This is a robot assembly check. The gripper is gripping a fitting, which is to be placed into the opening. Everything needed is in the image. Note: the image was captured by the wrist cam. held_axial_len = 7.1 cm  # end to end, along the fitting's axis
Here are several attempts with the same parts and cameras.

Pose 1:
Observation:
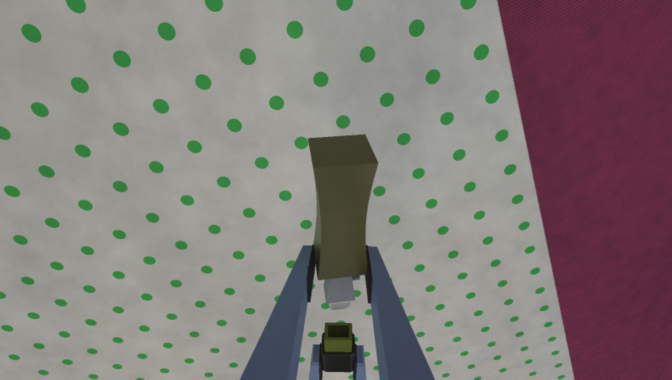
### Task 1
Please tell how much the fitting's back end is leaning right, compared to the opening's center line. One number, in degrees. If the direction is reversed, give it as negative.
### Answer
0

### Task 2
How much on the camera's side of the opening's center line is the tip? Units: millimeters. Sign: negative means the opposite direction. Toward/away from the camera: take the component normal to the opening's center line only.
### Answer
-2

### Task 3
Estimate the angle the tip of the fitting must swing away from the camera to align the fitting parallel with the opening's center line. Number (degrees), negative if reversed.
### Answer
0

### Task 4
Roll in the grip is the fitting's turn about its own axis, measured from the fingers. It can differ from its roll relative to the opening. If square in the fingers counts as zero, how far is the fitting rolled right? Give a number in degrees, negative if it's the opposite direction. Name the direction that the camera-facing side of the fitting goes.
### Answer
10

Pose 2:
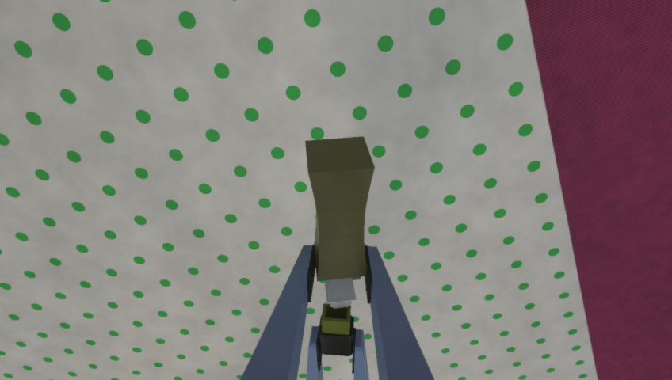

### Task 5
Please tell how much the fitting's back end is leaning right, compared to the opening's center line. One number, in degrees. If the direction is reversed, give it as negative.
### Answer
0

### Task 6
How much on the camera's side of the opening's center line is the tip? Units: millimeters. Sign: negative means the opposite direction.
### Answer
0

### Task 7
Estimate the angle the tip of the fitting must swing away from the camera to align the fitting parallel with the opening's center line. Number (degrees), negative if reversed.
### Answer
-2

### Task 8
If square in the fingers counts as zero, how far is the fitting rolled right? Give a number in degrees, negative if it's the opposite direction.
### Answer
8

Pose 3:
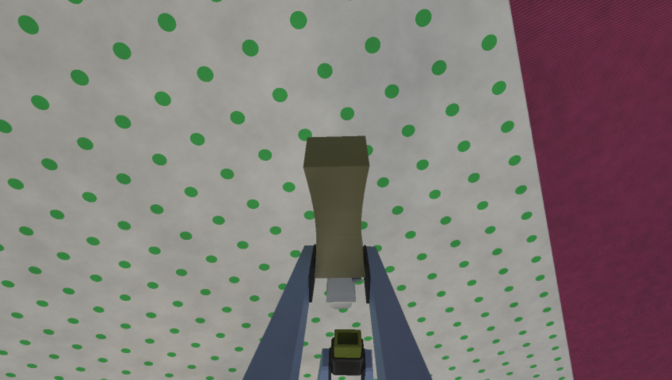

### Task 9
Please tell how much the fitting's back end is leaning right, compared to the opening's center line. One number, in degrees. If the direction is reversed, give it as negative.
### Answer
-2

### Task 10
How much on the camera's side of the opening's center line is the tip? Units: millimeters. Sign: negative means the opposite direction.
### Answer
-3

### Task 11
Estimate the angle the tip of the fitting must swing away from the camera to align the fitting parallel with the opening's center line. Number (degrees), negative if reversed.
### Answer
3

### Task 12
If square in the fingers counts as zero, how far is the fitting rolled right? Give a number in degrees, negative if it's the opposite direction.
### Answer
1

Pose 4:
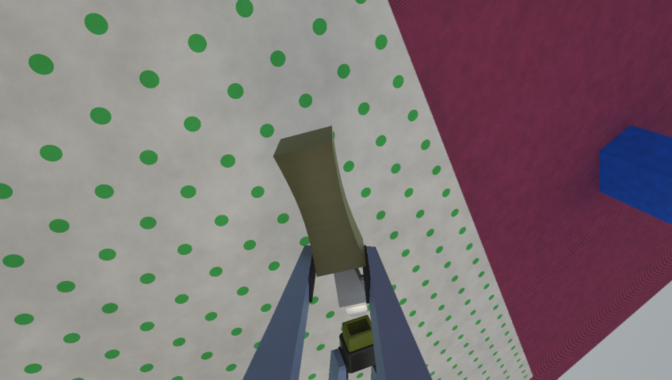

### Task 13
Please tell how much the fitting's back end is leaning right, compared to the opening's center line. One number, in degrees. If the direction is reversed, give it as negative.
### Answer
-13

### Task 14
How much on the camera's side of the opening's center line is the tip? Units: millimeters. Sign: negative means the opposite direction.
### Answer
1

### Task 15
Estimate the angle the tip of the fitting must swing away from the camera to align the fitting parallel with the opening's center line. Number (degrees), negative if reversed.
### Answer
9

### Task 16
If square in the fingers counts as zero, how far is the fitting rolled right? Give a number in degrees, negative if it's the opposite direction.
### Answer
2
